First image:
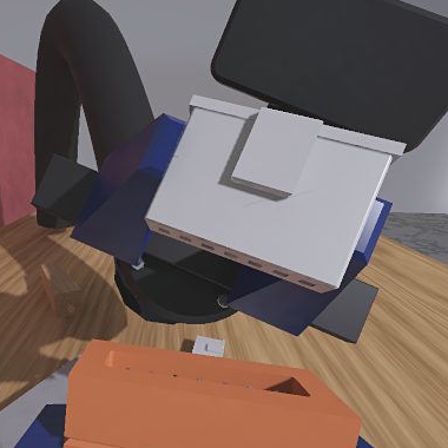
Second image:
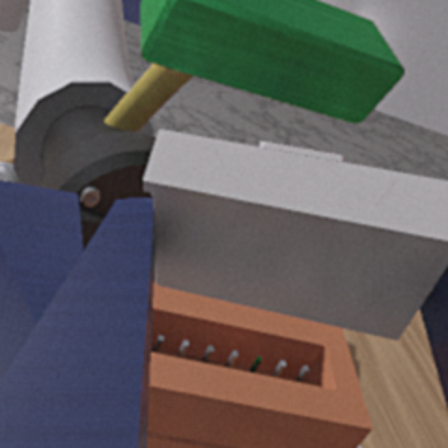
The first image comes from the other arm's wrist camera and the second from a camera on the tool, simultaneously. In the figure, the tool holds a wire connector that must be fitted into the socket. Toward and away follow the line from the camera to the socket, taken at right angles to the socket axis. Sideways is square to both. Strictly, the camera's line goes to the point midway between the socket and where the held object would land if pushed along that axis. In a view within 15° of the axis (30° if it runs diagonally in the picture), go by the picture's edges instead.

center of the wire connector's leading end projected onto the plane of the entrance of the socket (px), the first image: [214, 363]
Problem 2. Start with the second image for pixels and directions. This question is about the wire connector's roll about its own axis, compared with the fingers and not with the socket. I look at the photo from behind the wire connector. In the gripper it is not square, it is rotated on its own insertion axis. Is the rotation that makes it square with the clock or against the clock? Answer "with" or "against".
against
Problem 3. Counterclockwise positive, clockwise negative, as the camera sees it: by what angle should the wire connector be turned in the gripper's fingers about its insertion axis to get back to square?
12°
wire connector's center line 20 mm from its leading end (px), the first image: [275, 151]
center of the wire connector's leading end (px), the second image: [274, 287]
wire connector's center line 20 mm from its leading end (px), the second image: [295, 204]
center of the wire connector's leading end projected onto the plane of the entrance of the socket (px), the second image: [224, 374]
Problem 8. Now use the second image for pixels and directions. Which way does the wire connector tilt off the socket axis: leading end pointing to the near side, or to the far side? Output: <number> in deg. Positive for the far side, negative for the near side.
21
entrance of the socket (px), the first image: [201, 371]
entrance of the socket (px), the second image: [238, 347]
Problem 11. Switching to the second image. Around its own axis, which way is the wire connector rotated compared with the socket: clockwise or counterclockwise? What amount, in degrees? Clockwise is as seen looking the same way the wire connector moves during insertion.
clockwise, 10°
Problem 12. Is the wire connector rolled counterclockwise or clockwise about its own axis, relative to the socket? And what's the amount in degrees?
clockwise, 10°
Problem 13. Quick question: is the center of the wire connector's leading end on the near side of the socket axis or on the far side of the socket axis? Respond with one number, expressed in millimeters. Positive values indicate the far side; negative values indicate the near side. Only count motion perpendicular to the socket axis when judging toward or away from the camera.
-5.4
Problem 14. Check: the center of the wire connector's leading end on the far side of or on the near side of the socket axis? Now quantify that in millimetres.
near side, 5.4 mm
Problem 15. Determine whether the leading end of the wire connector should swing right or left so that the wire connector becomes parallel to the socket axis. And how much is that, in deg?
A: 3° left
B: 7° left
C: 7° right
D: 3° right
B
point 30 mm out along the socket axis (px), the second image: [315, 213]
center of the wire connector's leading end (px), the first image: [230, 255]
